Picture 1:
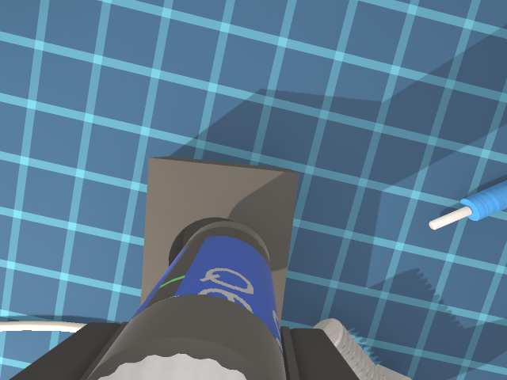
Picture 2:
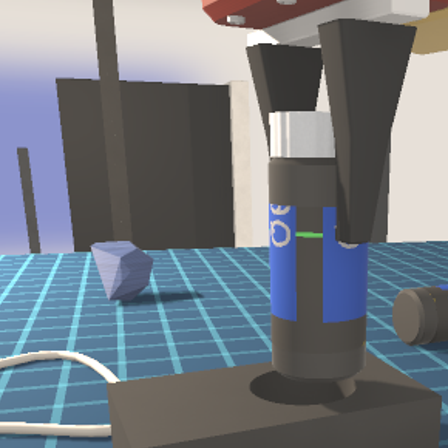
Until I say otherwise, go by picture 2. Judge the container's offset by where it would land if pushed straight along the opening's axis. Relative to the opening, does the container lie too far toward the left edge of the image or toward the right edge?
It lies too far toward the right edge.

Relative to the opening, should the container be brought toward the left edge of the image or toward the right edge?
It should be brought toward the left edge.

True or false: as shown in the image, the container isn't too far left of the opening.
True

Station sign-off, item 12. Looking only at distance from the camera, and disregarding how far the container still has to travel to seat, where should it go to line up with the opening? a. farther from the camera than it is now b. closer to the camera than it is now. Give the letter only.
a

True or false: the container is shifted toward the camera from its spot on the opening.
True

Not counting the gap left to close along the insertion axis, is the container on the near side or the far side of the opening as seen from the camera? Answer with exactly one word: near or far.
near
